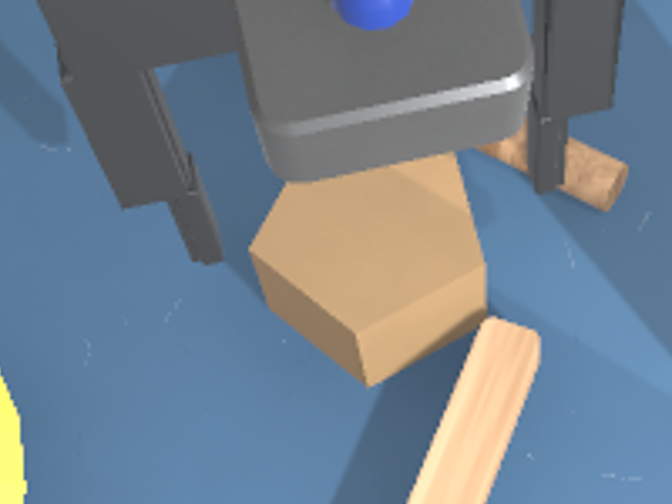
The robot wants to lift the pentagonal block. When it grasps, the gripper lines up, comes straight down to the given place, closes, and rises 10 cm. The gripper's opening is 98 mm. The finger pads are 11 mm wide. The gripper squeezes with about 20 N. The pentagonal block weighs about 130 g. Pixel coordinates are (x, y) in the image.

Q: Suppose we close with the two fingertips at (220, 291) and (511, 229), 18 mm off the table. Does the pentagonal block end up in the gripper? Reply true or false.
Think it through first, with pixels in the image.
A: Way in: clear.
The fingers overlap it by 22 mm from their tips.
Width at the pads: 70 mm
Once gripped, the pads press on it head-on.
Weight: about 130 g
Center of mass: (376, 255), 4 mm horizontally from the middle of where it's gripped
The pads can hold that.
Answer: true
